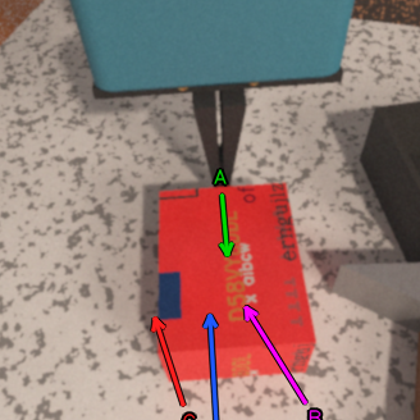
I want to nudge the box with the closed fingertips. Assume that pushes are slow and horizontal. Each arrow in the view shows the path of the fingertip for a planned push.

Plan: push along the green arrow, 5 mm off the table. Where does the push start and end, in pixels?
From (222, 195) to (227, 254)

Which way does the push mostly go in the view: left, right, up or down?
down

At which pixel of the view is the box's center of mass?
(229, 278)

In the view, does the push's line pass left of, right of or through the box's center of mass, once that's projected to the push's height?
Through it

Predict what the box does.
It slides along with almost no turn.
